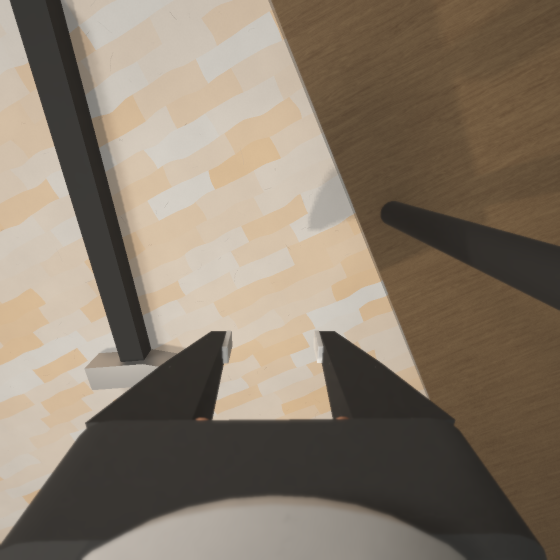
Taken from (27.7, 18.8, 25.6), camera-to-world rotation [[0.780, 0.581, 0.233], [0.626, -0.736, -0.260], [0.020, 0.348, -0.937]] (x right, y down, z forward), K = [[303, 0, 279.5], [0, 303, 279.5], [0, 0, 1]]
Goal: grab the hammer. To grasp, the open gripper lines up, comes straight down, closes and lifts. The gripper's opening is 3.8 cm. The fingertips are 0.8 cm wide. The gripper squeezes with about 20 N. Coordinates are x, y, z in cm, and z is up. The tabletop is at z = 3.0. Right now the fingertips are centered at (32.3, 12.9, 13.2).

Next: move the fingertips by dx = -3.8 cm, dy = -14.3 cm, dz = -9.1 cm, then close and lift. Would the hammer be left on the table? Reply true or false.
true
